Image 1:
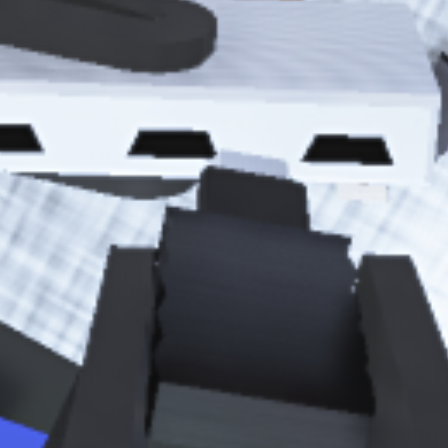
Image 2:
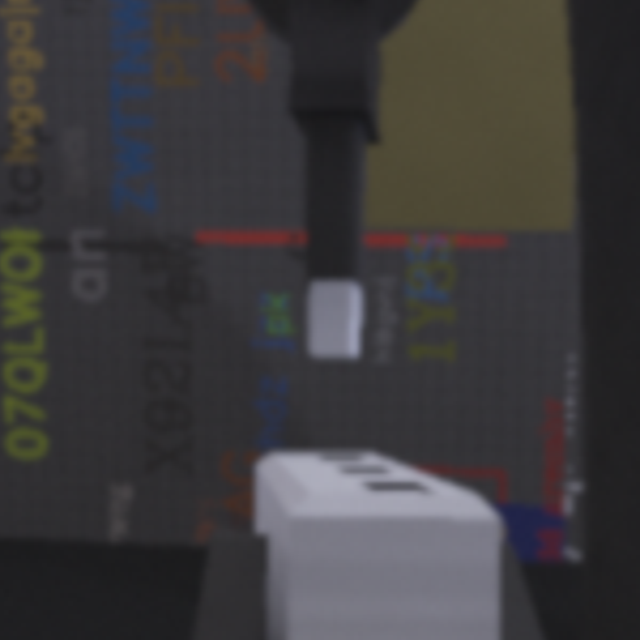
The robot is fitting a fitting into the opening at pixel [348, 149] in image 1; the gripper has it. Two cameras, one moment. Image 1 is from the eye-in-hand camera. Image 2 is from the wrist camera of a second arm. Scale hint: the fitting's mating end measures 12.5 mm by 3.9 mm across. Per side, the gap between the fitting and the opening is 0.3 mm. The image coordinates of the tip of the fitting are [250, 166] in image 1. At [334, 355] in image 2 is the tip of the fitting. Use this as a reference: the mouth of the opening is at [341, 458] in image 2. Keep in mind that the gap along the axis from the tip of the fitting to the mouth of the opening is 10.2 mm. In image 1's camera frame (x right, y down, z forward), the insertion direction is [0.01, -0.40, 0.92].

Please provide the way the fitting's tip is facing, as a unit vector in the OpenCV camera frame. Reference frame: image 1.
[0.01, -0.40, 0.92]
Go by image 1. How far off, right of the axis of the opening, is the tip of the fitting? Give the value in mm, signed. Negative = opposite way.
-13.5
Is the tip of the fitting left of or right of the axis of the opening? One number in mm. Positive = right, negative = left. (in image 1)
-13.5
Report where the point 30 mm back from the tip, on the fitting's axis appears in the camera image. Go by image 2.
[338, 41]
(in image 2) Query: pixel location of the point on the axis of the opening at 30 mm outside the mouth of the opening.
[344, 167]
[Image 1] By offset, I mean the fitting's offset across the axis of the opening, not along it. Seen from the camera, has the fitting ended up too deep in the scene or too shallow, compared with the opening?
Too shallow
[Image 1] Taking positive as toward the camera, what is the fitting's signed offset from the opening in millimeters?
+4.1 mm
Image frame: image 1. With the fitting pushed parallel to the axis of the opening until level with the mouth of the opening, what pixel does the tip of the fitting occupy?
[249, 134]
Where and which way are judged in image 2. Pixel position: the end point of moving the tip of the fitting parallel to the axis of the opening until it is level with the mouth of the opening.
[333, 464]
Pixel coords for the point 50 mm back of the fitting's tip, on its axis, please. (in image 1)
[258, 388]
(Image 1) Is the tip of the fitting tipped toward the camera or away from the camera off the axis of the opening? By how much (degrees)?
0.0 degrees
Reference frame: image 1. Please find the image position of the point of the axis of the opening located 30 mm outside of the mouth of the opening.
[368, 257]
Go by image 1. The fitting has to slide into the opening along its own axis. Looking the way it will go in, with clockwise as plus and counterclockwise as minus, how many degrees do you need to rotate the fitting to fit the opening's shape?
-8.8°
